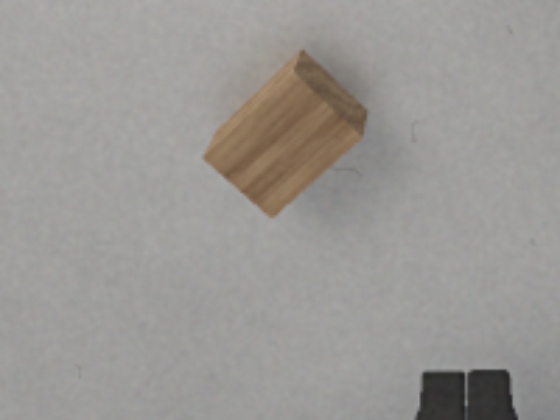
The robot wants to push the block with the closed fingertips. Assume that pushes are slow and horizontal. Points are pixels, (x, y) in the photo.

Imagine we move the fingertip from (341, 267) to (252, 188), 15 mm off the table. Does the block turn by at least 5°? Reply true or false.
true
